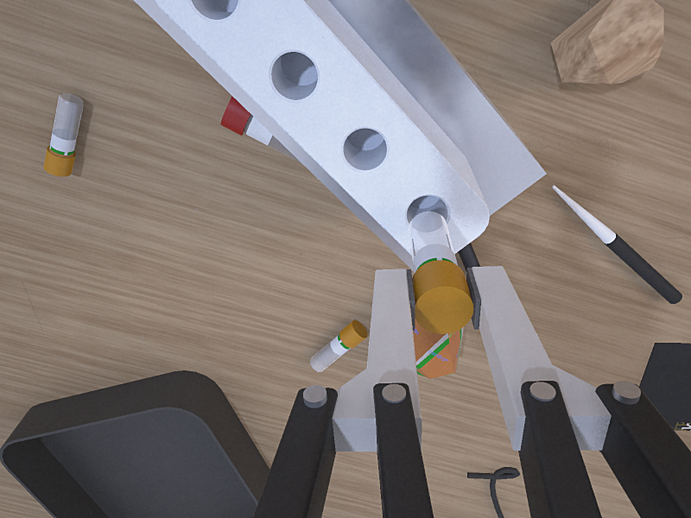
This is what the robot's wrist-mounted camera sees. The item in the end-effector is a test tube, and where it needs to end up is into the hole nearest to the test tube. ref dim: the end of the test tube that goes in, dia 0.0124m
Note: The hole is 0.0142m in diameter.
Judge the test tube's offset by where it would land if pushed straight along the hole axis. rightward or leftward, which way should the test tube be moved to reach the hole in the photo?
rightward
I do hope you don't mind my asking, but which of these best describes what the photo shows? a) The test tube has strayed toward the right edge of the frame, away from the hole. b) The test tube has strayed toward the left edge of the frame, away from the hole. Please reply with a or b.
b
